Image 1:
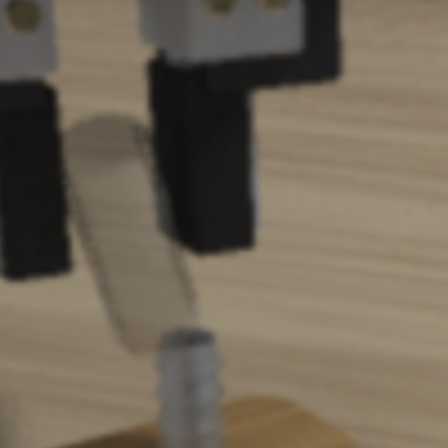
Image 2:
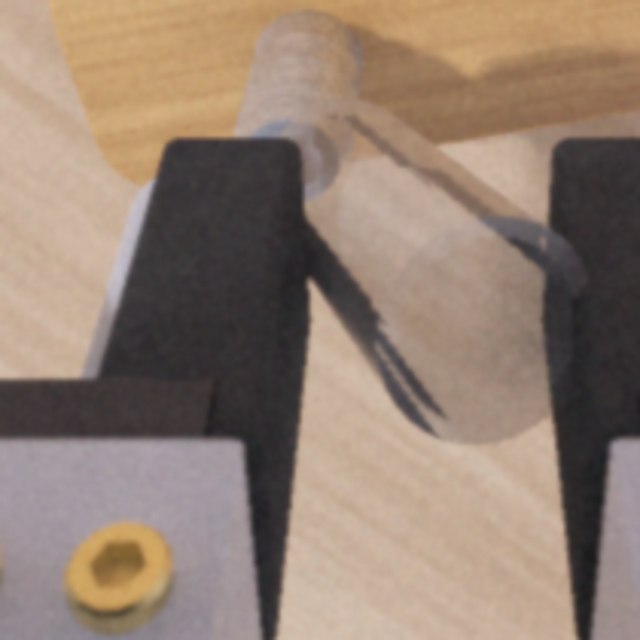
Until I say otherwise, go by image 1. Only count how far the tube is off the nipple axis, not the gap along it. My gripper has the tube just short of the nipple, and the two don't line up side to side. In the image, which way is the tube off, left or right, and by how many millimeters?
Left, 4.6 mm
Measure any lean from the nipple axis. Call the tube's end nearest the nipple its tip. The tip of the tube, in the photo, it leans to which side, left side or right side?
right
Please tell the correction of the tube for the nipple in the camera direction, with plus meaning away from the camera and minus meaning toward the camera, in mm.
+1.7 mm
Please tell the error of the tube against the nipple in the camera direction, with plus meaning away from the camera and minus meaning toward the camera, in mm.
-1.7 mm
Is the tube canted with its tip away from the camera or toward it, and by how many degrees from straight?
Tip away from the camera, 23°
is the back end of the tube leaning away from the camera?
no
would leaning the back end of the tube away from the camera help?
yes
